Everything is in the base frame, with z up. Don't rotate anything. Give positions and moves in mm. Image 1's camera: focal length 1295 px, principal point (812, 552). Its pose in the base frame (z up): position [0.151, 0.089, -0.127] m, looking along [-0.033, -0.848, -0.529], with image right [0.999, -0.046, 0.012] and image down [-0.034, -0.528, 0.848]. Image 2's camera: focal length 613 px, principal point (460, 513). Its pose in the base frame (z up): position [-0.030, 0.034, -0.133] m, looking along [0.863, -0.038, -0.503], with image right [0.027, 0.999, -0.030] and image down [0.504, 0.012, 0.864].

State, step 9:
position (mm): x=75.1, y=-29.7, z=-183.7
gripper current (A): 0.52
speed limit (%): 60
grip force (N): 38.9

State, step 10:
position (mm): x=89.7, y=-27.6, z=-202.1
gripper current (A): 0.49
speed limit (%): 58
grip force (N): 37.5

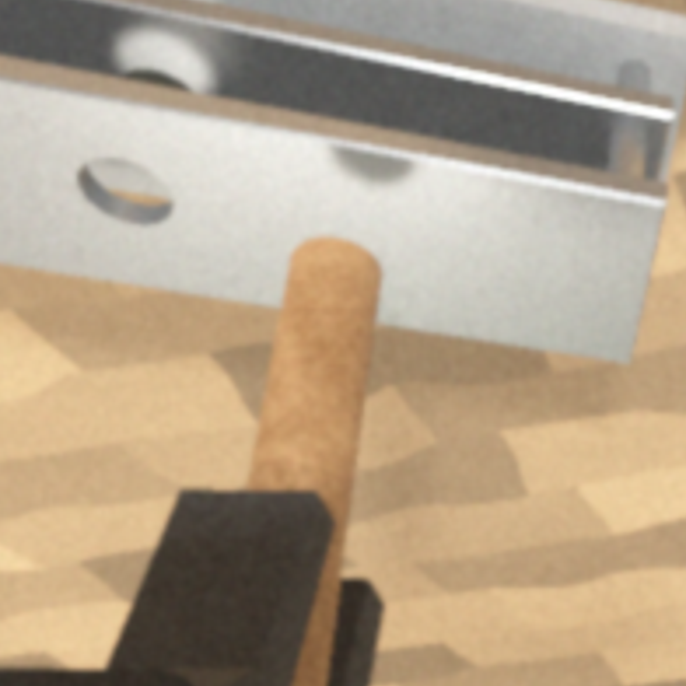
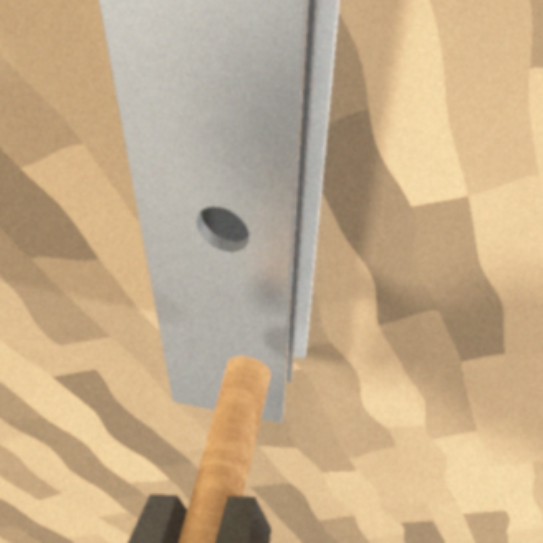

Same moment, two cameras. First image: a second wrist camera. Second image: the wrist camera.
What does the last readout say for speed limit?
58%

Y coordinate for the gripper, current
-27.6 mm

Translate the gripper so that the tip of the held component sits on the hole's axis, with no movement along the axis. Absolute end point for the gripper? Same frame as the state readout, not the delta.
x=59.3, y=-26.6, z=-202.1
